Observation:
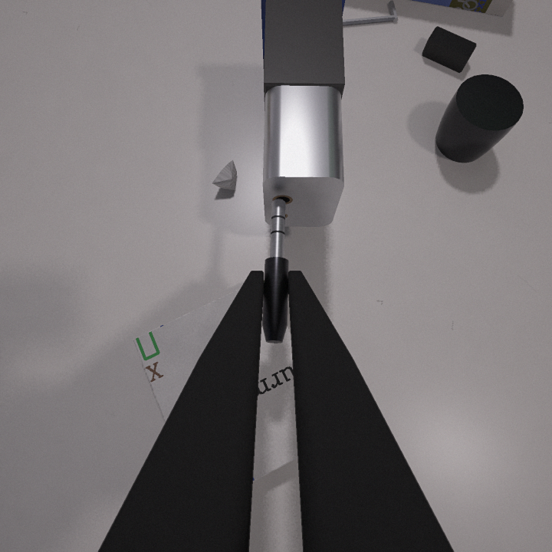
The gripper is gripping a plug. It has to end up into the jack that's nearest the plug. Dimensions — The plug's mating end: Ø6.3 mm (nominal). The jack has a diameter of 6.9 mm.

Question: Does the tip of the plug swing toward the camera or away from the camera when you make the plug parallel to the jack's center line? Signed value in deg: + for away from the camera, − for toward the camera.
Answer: -3
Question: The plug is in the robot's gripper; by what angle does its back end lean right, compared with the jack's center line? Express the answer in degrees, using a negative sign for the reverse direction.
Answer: -1
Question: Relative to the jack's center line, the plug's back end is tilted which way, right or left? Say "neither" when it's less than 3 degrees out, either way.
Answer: neither
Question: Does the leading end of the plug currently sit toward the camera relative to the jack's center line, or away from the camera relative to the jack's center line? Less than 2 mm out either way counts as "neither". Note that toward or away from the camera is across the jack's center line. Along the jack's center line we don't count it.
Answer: toward
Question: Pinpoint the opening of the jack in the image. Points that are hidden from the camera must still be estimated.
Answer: (282, 199)
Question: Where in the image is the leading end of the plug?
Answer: (278, 201)
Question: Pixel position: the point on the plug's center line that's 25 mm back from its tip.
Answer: (277, 250)
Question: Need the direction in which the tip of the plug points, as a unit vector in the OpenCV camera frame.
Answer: [0.03, -0.95, 0.32]
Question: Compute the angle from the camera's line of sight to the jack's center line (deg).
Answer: 63 degrees
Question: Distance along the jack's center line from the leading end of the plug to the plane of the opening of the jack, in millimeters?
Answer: 3.0 mm
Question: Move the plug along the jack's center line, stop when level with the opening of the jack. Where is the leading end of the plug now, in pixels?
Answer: (278, 195)
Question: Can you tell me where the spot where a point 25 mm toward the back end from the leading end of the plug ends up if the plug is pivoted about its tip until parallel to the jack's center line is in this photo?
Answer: (278, 251)
